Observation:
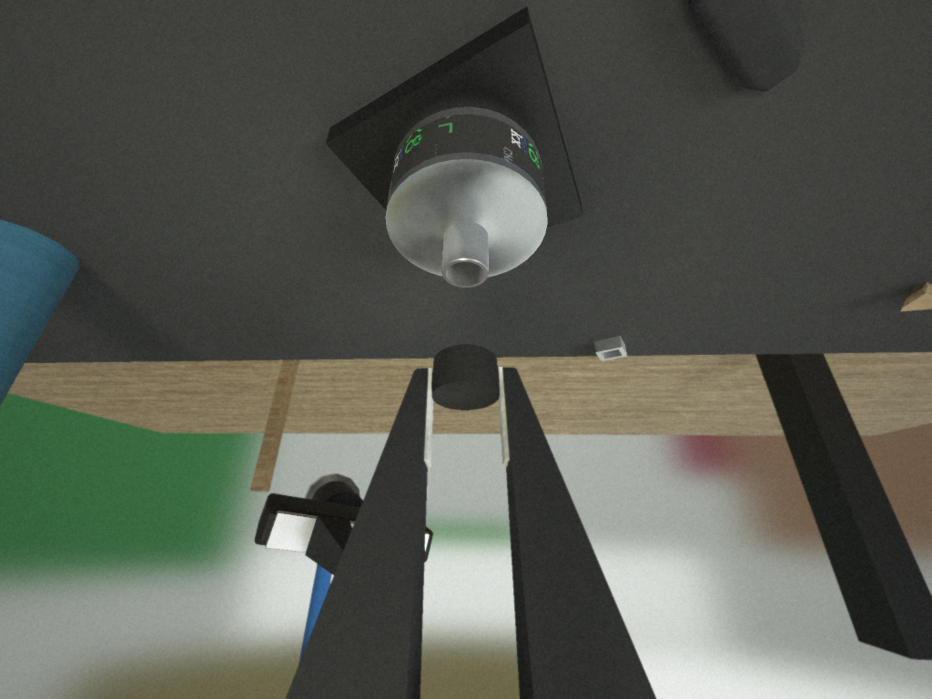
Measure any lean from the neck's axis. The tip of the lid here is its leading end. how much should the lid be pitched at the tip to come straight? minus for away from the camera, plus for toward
+7°
